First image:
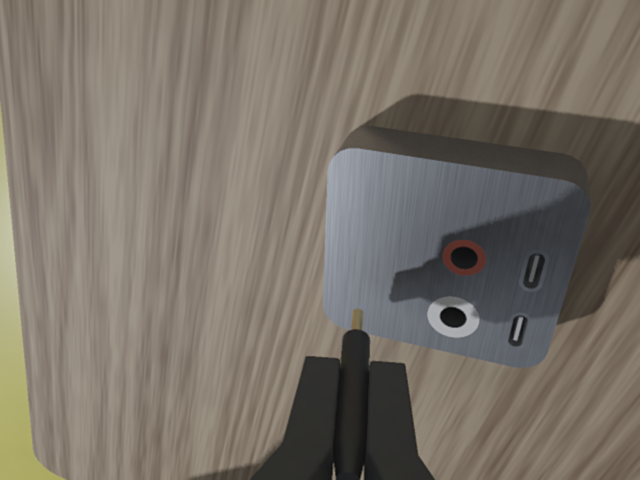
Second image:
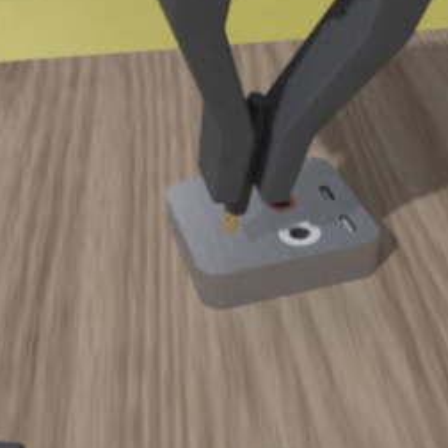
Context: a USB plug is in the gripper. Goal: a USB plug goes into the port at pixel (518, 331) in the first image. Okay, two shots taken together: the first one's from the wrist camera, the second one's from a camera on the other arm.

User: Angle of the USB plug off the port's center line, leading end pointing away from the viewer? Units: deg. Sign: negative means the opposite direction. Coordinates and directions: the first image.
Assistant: -6
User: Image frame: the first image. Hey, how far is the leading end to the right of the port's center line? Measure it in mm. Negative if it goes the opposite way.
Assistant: -34
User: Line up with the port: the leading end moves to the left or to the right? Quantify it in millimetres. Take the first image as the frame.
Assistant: right, 34 mm
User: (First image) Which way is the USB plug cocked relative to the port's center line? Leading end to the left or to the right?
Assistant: left
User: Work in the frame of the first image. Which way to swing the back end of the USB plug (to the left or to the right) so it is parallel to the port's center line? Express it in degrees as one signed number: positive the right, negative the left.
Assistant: -13
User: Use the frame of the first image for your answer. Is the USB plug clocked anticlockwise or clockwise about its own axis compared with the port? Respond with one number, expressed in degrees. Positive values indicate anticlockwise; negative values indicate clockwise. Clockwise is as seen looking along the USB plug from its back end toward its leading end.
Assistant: 0
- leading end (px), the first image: (357, 320)
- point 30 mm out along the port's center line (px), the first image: (510, 435)
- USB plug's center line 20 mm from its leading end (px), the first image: (353, 394)
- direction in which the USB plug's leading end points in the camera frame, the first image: [0.10, -0.64, 0.76]
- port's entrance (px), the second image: (347, 223)
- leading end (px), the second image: (228, 225)
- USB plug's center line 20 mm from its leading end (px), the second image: (243, 163)
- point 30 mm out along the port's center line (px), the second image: (350, 128)
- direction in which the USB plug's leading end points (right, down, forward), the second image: [-0.21, 0.73, 0.65]
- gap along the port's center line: 8 mm
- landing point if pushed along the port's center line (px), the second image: (230, 248)
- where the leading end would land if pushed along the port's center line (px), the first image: (365, 299)
